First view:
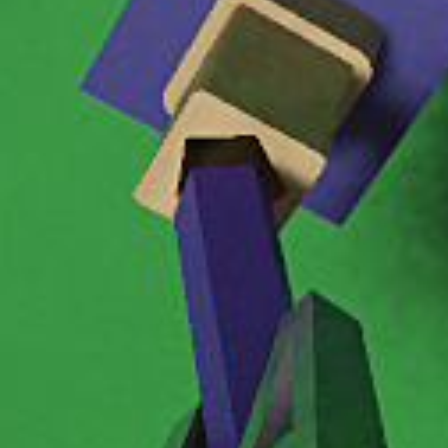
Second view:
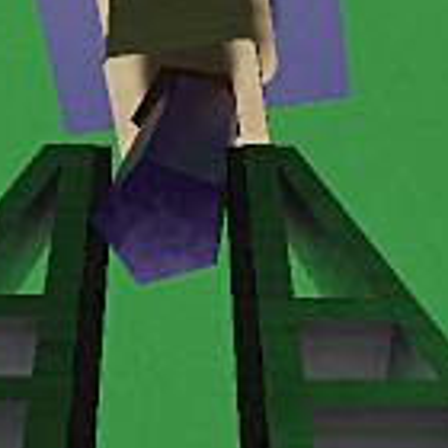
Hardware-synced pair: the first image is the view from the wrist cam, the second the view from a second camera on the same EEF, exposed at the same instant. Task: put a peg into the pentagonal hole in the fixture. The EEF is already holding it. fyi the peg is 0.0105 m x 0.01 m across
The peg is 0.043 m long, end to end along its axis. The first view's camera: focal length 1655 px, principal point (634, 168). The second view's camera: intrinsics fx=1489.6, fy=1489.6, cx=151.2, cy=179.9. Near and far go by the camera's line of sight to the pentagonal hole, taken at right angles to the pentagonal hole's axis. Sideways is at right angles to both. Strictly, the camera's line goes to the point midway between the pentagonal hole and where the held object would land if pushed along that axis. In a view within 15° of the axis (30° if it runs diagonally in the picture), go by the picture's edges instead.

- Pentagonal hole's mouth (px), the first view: (229, 178)
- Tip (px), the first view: (223, 199)
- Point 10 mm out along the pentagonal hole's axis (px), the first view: (208, 228)
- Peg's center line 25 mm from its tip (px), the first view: (254, 365)
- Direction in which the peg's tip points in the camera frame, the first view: [-0.30, -0.62, 0.73]
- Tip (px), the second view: (194, 123)
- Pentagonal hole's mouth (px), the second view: (188, 112)
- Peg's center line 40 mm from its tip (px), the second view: (164, 214)
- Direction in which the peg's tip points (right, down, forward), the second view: [0.09, -0.22, 0.97]
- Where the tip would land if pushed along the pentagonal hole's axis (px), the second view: (194, 108)
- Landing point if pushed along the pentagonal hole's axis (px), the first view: (229, 184)
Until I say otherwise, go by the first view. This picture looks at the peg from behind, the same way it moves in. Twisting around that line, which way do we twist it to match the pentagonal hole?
Counterclockwise.
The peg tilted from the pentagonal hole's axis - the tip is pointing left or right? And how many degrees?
Left, 20°
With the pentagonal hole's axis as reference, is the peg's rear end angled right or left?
Right
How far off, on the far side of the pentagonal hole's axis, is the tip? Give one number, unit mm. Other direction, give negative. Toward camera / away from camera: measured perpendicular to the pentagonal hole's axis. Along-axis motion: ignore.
+0.7
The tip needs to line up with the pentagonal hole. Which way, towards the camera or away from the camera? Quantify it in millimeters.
Towards, 0.7 mm
